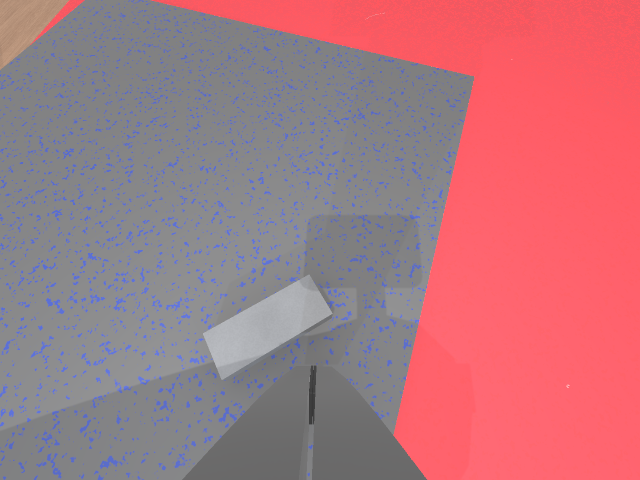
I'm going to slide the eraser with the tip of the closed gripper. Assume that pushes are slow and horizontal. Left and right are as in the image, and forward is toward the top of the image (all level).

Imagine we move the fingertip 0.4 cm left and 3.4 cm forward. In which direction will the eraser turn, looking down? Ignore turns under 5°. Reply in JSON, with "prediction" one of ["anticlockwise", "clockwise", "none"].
{"prediction": "anticlockwise"}

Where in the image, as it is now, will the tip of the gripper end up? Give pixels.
(305, 303)
